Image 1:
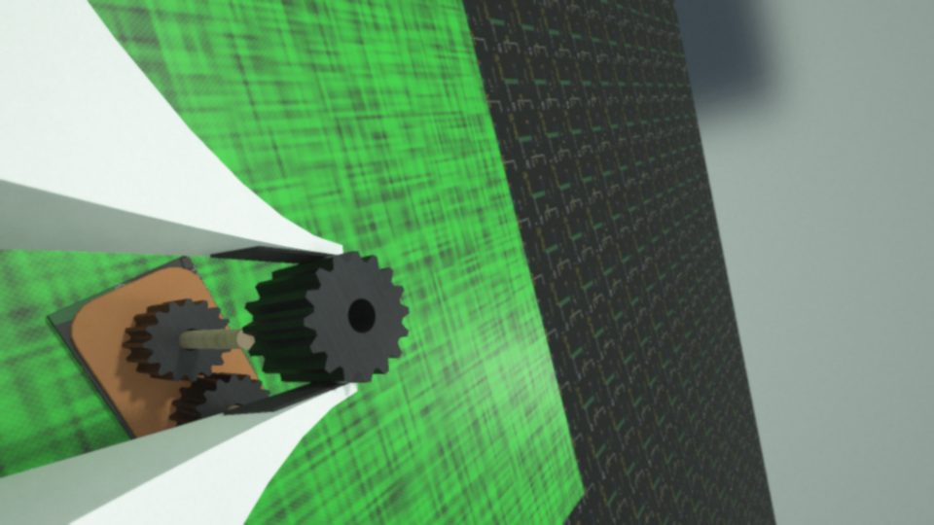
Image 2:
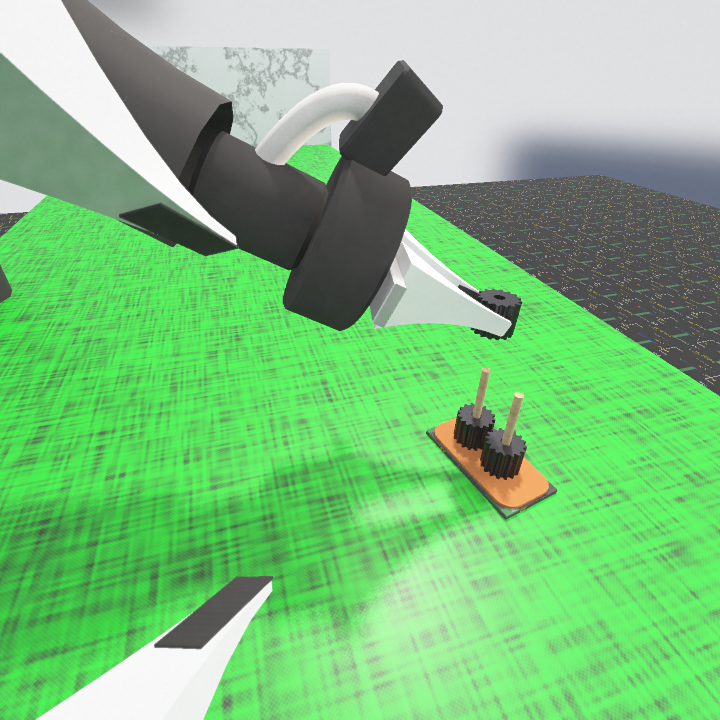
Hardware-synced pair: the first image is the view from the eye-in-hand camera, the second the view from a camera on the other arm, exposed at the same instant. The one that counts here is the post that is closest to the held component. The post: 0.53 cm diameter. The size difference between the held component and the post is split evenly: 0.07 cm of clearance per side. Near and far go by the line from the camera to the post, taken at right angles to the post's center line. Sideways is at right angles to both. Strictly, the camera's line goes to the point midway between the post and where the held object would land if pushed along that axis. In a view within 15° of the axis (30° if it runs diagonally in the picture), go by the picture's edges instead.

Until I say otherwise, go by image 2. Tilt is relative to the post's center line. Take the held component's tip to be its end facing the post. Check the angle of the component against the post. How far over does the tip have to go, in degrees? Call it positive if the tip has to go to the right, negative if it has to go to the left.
+2°
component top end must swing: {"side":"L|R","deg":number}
{"side":"L","deg":2}
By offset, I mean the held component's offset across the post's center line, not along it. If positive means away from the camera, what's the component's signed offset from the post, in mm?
+2 mm
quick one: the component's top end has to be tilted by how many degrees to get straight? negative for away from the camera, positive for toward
+3°
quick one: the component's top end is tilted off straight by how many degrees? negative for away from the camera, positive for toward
-3°
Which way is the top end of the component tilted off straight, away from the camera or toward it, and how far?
Away from the camera, 3 degrees
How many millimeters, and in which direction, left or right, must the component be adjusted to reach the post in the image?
2 mm, right
